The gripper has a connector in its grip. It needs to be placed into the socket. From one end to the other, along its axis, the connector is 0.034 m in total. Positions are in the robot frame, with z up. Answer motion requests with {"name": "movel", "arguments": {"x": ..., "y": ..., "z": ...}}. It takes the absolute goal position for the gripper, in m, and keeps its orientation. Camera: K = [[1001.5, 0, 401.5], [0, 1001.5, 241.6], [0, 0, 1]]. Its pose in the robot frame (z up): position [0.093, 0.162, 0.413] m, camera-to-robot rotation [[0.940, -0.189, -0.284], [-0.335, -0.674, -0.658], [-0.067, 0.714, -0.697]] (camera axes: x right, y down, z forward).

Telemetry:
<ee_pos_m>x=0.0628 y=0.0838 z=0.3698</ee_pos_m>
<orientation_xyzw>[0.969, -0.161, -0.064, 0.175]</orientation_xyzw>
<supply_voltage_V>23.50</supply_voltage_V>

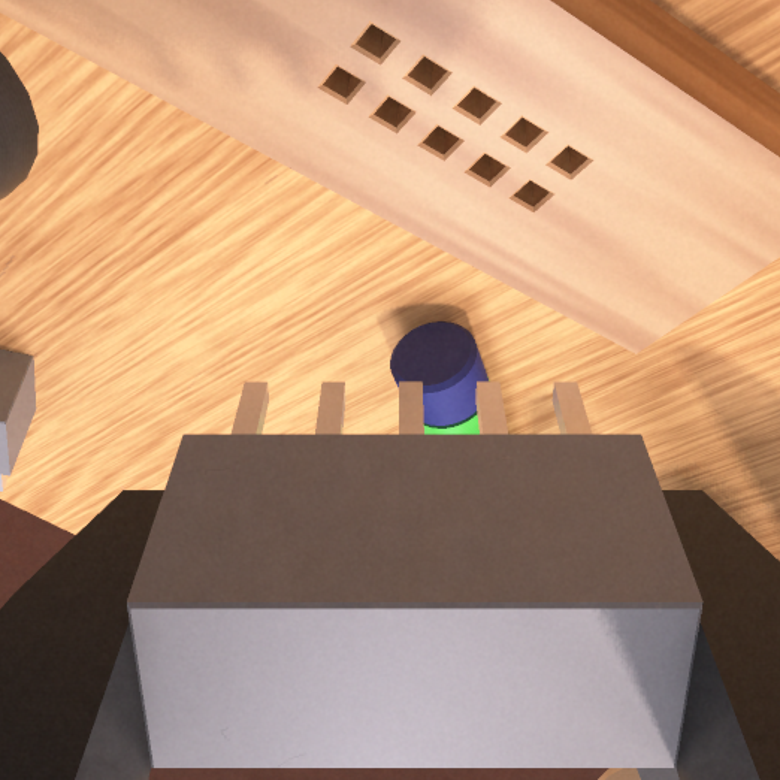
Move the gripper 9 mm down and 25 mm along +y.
{"name": "movel", "arguments": {"x": 0.0628, "y": 0.1088, "z": 0.3608}}
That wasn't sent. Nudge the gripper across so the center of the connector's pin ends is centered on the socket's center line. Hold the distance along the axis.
{"name": "movel", "arguments": {"x": 0.0677, "y": 0.0866, "z": 0.3698}}
